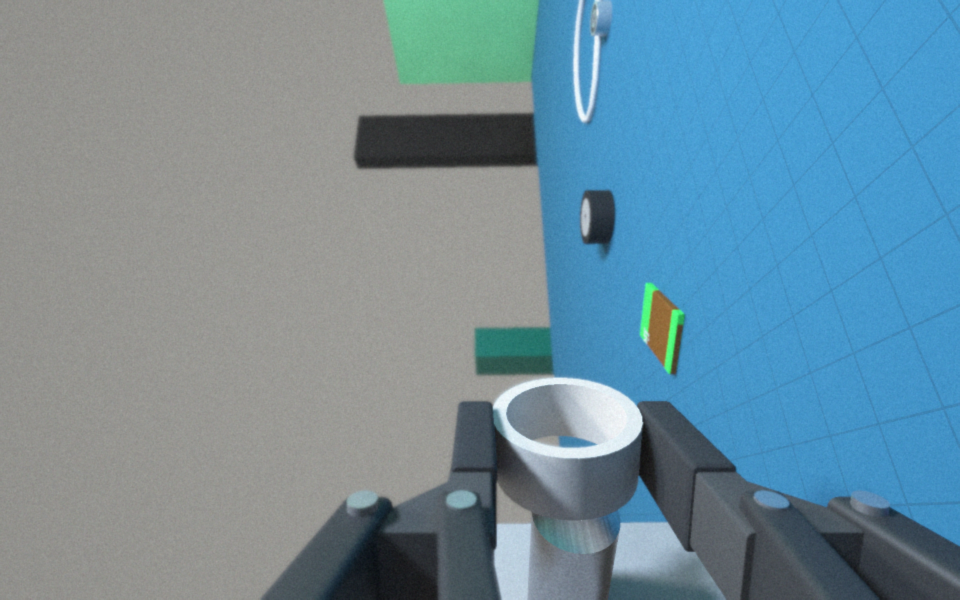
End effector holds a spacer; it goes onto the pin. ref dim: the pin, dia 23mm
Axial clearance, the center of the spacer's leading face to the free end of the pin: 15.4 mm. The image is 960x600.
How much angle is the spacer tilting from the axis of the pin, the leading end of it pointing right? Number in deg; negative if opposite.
4
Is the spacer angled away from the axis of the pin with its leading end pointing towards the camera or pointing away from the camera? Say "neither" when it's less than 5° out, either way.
towards
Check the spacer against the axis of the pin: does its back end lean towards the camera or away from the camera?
away
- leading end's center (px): (564, 468)
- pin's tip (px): (575, 513)
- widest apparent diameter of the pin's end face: 91 px
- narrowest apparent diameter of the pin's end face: 71 px
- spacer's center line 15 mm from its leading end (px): (565, 416)
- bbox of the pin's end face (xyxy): [531, 479, 620, 553]
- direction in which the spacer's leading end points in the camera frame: [0.05, 0.95, 0.31]
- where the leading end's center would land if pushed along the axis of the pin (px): (560, 511)
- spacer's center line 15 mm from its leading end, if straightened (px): (568, 421)
